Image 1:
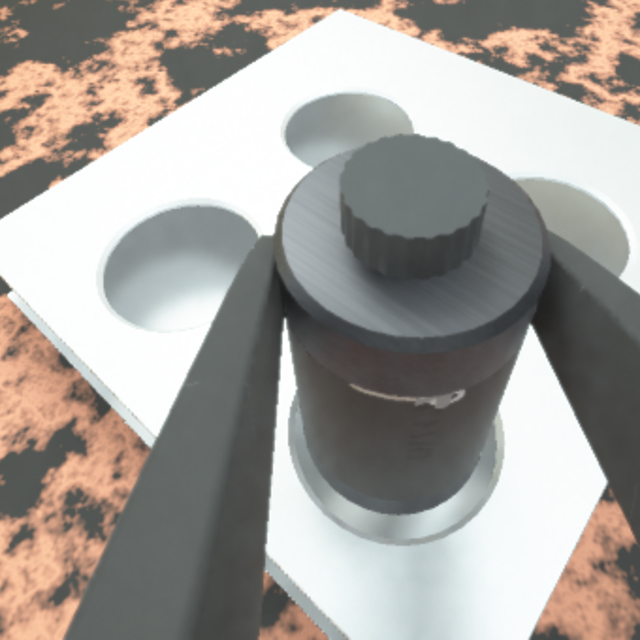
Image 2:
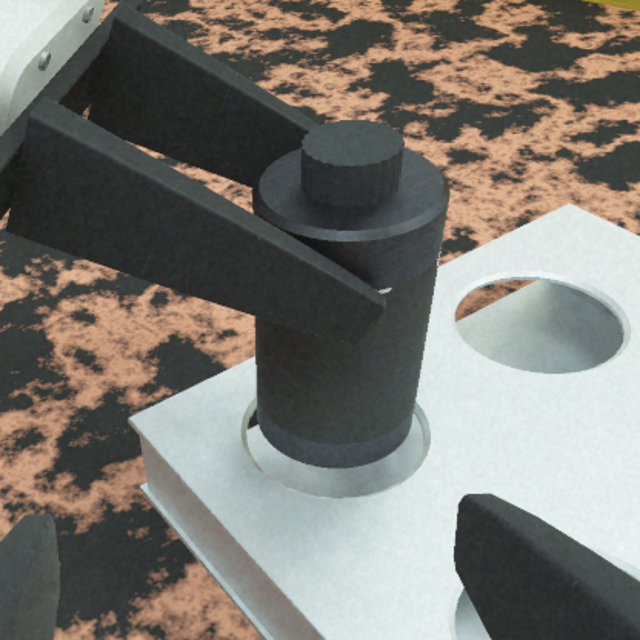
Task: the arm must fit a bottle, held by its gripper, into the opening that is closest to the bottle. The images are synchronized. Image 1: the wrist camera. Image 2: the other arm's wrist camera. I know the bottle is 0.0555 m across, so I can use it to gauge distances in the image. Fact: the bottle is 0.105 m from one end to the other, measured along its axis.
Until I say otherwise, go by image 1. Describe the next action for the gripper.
It's lined up and straight, so guide it straight in.
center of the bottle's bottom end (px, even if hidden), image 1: x=392, y=419
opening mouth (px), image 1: x=394, y=424
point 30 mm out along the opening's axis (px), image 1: x=398, y=379
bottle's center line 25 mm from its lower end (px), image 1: x=395, y=382
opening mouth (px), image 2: x=334, y=428
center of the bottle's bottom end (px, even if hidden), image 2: x=333, y=416
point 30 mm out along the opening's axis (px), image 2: x=338, y=366
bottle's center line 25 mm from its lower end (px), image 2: x=336, y=364
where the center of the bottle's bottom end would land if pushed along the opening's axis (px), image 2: x=332, y=426
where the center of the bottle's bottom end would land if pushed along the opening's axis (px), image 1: x=391, y=426
